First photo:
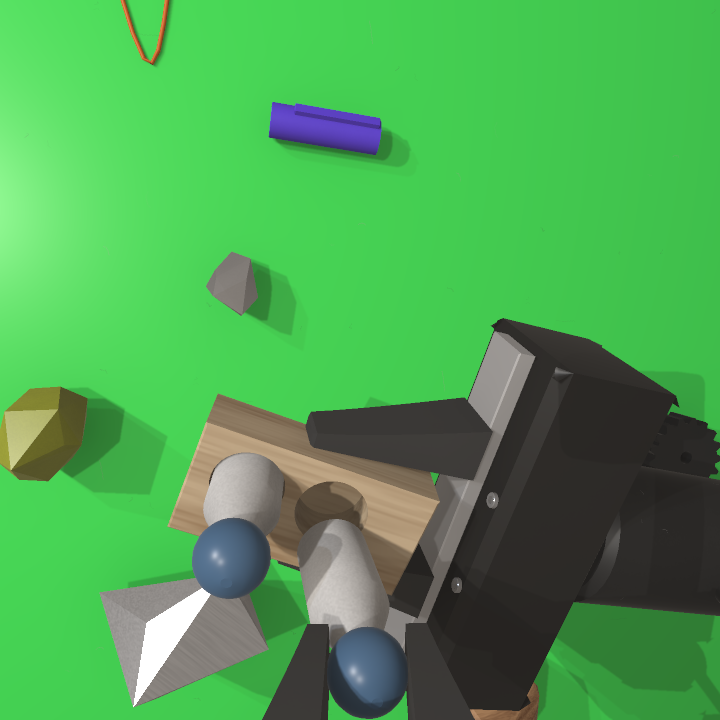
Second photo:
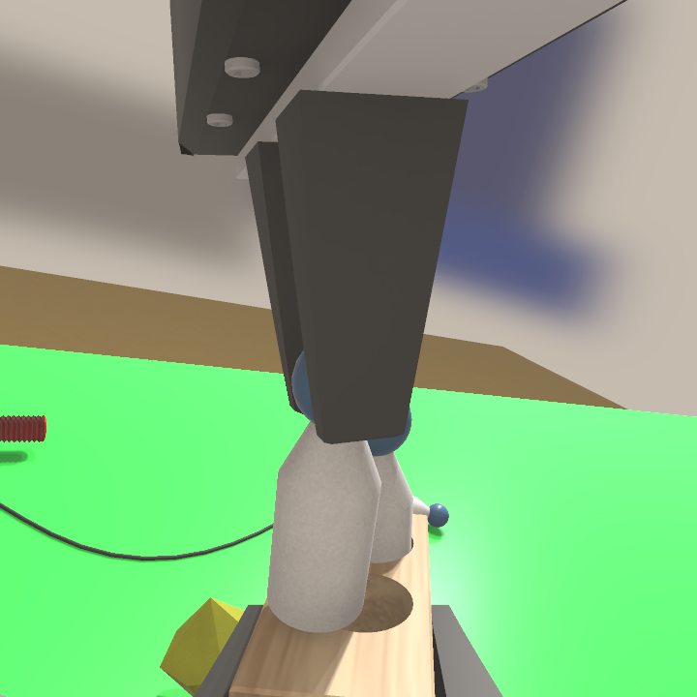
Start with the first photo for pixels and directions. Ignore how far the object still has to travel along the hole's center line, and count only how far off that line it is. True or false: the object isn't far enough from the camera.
False

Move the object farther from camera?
No

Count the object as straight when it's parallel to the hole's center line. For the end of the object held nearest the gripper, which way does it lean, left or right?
right

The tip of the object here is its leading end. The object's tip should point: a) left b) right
b

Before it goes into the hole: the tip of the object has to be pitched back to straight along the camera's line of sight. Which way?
Toward the lens
